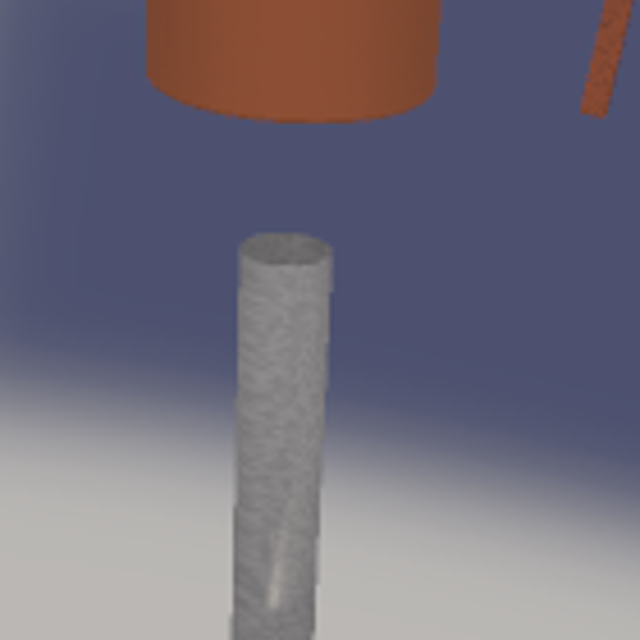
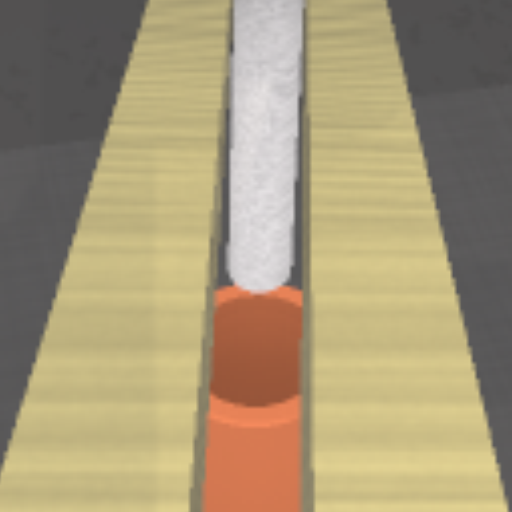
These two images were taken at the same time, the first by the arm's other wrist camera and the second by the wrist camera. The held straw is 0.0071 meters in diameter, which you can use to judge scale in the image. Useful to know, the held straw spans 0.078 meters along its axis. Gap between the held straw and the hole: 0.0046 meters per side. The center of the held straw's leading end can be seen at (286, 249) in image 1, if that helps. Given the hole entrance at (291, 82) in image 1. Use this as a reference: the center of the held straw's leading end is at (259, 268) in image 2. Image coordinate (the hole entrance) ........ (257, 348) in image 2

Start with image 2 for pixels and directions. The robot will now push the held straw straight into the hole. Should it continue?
Yes. It's lined up and straight, so slide it straight in.
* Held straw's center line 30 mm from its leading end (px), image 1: (274, 581)
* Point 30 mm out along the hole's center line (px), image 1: (279, 444)
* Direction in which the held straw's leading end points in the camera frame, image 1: [0.07, -0.88, -0.47]
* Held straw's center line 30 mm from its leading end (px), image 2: (266, 60)
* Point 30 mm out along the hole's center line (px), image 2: (263, 154)
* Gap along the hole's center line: 13.0 mm
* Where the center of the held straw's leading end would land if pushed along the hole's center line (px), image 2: (257, 348)
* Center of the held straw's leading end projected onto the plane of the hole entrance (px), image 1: (291, 82)
